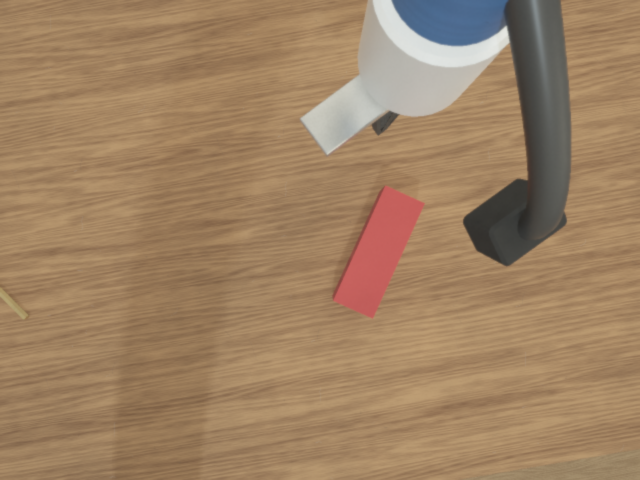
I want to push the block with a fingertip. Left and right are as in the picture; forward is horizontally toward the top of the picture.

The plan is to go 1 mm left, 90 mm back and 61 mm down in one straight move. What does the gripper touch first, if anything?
The block
